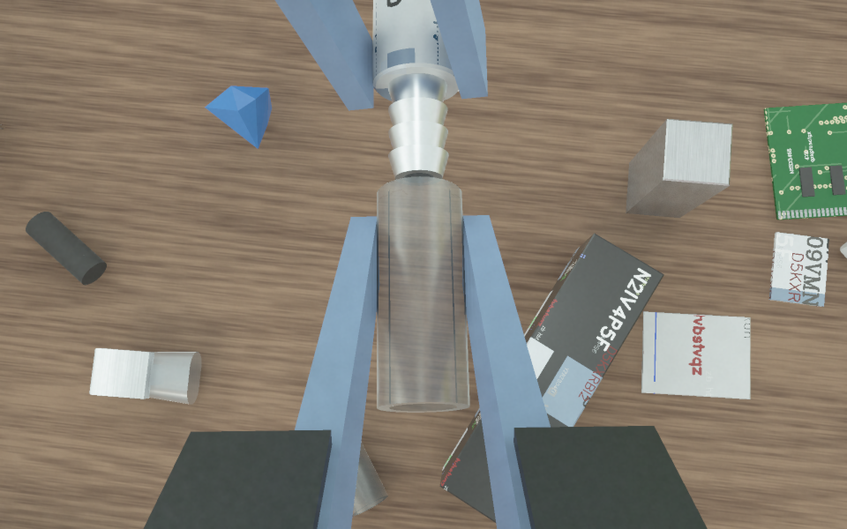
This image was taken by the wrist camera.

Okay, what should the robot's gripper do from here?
Tilt the gripped item's back end 5 degrees away from the camera, pivoting on its leading end. Shift the gripped item 2 mm toward the camera. Then push it straight on.
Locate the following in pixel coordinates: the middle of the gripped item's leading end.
(419, 193)
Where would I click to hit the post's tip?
(418, 178)
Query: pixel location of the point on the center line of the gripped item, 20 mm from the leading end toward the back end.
(421, 281)
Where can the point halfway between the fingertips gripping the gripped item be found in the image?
(420, 248)
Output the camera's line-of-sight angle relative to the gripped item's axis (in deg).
67
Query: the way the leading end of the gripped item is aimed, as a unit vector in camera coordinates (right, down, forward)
[-0.02, -0.95, 0.30]
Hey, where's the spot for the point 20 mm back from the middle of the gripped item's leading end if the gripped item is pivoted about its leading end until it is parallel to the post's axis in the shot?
(420, 283)
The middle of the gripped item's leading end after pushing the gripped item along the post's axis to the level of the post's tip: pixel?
(419, 181)
